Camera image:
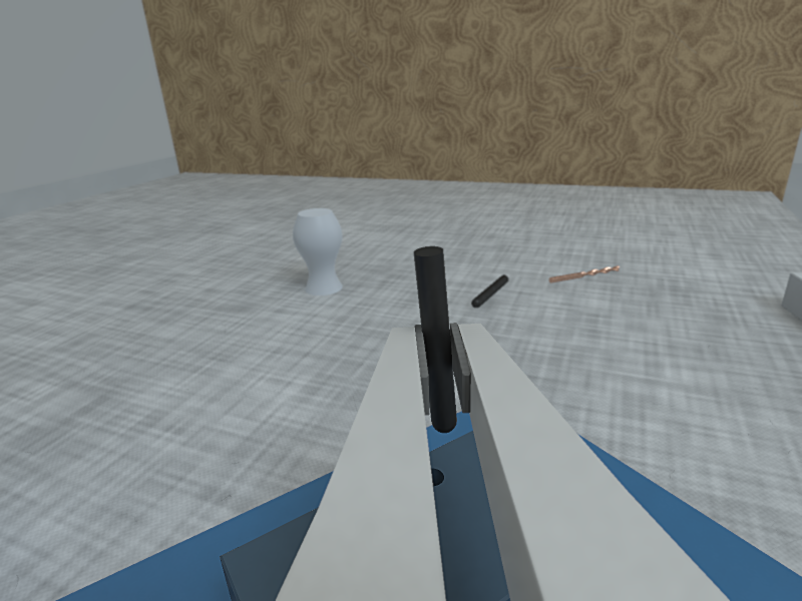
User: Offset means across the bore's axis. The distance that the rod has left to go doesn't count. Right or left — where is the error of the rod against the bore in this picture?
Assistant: Right
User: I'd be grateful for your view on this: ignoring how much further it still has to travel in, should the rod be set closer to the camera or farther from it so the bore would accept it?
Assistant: farther
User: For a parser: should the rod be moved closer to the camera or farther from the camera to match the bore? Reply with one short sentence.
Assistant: It should be moved farther from the camera.
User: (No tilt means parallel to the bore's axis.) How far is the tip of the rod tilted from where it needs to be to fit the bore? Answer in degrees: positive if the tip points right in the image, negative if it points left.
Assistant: +4°
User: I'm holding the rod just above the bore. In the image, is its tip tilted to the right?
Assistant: Yes
